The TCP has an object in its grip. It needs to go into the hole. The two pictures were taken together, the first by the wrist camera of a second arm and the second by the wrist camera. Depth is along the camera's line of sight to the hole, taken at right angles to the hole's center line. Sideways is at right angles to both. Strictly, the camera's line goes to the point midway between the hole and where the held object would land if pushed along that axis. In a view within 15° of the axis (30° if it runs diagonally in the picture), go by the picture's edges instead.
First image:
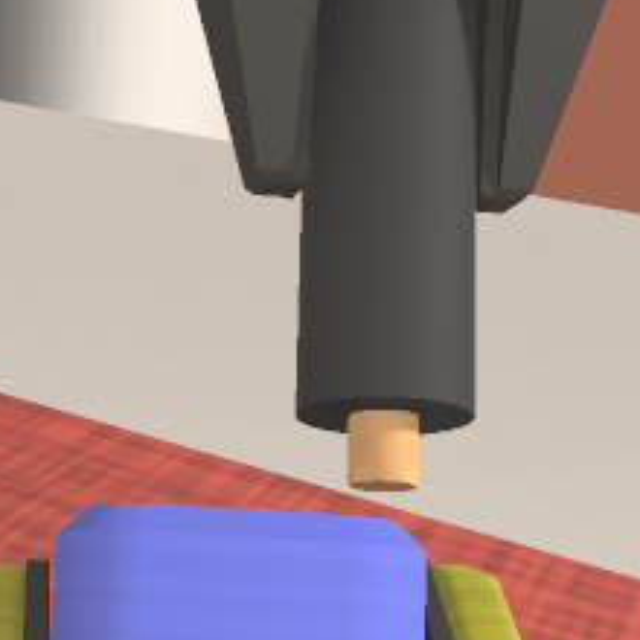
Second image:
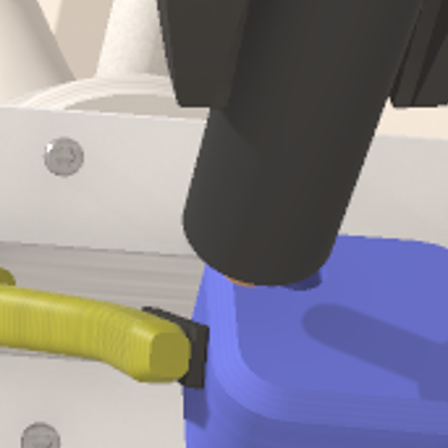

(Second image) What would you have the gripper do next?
Tilt the object's back end 2° away from the camera, pivoting on its tip. Shift the object 4.1 mm right and 4.6 mm away from the camera. Then guide it straight in.
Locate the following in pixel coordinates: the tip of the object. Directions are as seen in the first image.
[382, 486]
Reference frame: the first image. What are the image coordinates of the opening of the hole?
[315, 520]
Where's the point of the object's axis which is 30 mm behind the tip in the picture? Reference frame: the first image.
[388, 112]
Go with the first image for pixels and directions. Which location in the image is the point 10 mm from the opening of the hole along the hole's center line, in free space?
[320, 384]
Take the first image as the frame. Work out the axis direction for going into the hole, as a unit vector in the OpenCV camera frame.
[-0.06, 0.99, -0.15]
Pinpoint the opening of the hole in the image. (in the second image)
[294, 266]
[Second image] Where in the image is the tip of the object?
[245, 265]
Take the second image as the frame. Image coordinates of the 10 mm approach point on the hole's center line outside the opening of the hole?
[317, 191]
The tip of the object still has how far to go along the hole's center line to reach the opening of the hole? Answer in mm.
3.2 mm
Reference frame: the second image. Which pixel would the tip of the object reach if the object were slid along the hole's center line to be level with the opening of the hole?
[239, 288]
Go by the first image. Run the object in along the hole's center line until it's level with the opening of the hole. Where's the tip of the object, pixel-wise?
[381, 528]
